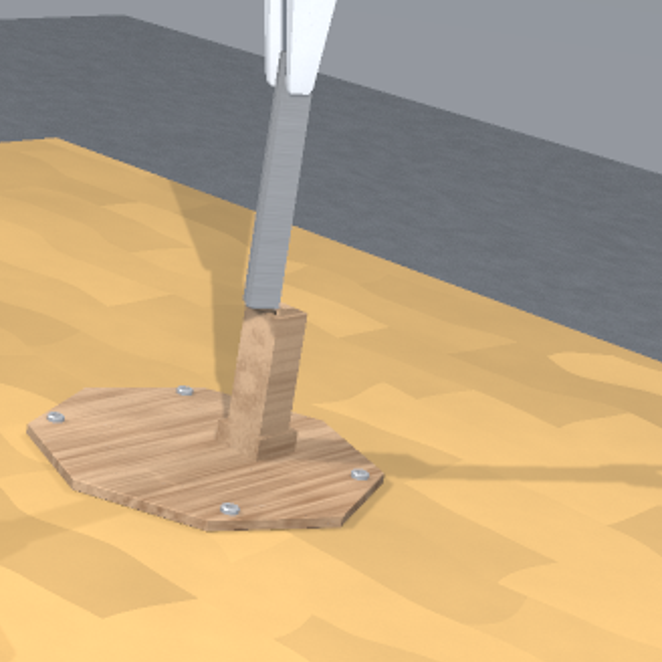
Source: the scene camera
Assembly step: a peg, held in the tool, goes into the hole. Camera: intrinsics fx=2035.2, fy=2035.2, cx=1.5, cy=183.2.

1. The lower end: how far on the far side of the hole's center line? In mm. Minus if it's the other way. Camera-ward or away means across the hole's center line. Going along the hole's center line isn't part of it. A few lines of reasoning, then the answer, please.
Lower end at (256, 305), hole at (276, 308)
Gap along the axis ≈ 2.0 mm
Pushed straight in, it lands at (255, 311)
Its miss has a component of 6.5 px to the near side
Scale that way ≈ 0.99 px/mm
Offset = 6.5 / 0.99 = 6.6 mm
Final answer: -6.6
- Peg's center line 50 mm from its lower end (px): (281, 137)
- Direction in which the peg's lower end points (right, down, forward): [-0.13, 0.98, 0.14]
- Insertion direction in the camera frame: [-0.12, 0.96, 0.25]
